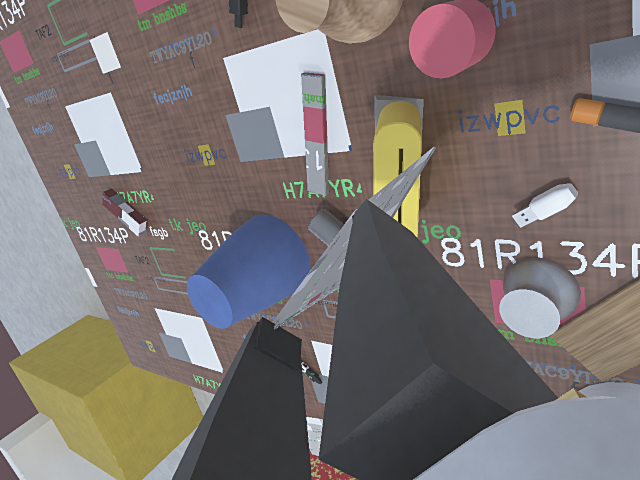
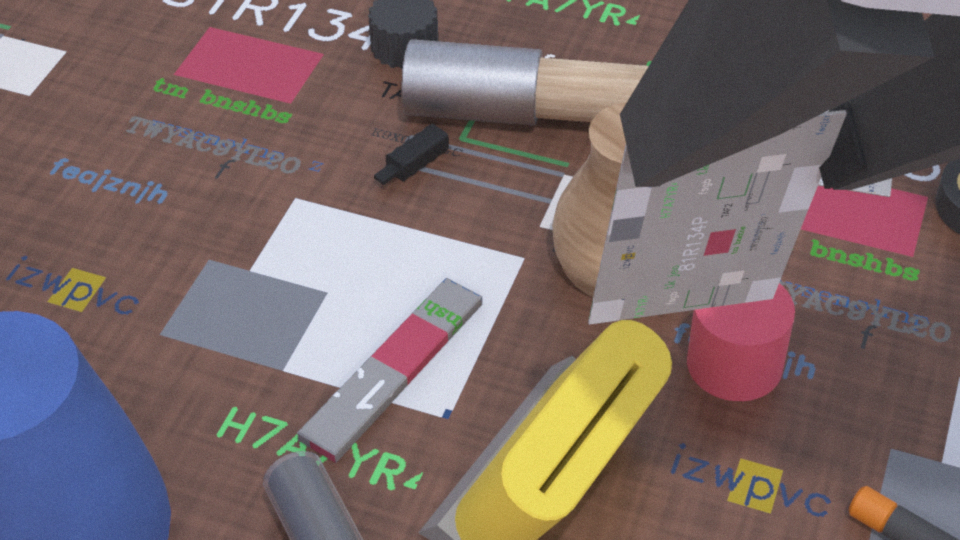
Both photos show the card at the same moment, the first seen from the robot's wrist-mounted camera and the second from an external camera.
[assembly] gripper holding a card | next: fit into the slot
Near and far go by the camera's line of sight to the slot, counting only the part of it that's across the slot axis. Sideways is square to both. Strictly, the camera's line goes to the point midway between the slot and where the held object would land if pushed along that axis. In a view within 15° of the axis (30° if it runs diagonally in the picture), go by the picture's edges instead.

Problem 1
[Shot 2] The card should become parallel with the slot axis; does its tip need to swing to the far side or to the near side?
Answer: Near side
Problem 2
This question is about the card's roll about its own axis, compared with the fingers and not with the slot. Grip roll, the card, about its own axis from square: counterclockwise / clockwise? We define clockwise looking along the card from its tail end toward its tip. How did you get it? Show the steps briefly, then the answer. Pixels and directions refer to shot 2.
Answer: Across its tip, its midline runs from (593, 322) to (767, 298)
Square in the fingers, that would run from (595, 330) to (764, 290)
So it's rolled about 6° clockwise
So: Clockwise
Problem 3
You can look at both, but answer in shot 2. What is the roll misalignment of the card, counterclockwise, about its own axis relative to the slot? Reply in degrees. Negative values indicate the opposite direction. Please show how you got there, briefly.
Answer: Across its tip, its midline runs from (593, 322) to (767, 298)
Matched to the slot, that would run from (633, 374) to (726, 249)
So it's rolled about 44° clockwise
So: -44
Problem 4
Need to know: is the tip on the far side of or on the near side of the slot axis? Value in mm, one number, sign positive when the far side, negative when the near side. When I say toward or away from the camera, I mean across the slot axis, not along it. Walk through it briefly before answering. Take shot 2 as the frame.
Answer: Shot 2: tip at (681, 310), slot at (591, 425)
Shot 1: tip at (391, 182), slot at (400, 197)
Let g be the gap along the axis, d the offset away from shot 2's camera, and s the offset downward in shot 2
s ≈ -6.6 mm
In shot 2 it looks 40.6 mm out along the axis: 0.53 g + 0.85 d + 0.01 s = 40.6
In shot 1 it looks -6.8 mm out along the axis: 0.42 g - 0.9 d + 0.09 s = -6.8
Solving: g = 37.6 mm, d = 24.4 mm
So: 24.4
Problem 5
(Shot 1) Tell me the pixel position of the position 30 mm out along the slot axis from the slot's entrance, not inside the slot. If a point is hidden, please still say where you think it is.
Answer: (398, 223)
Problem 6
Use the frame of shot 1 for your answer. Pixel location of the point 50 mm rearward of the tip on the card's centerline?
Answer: (348, 245)
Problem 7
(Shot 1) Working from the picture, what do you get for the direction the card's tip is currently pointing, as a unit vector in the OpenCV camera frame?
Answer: [0.43, -0.56, 0.71]
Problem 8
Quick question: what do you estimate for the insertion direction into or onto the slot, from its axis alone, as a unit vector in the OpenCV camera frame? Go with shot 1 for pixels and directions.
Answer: [0.17, -0.50, 0.85]
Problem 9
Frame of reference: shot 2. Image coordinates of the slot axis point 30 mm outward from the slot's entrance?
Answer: (634, 386)
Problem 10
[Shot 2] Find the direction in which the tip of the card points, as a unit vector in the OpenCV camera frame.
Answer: [-0.05, 0.54, 0.84]
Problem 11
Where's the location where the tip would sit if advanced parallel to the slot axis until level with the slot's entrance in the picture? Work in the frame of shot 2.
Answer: (626, 362)
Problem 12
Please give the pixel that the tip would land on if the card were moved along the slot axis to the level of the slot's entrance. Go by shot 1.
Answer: (394, 153)
